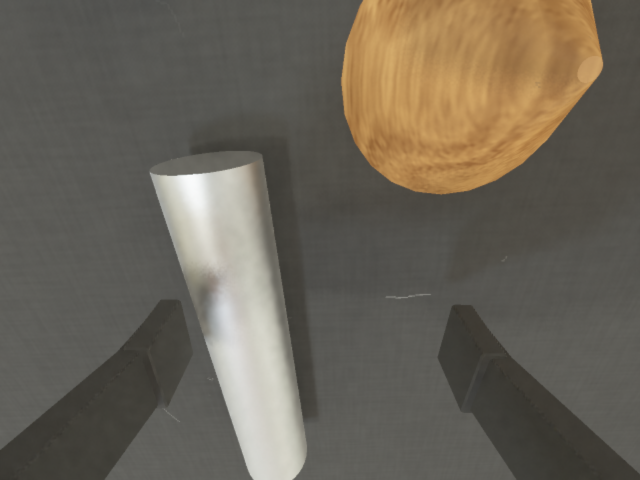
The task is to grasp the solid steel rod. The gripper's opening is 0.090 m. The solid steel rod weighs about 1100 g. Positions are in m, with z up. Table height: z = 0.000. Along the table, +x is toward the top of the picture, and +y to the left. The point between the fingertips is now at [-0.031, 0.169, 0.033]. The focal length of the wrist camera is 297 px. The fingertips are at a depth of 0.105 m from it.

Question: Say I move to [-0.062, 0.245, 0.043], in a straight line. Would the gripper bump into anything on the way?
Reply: No.
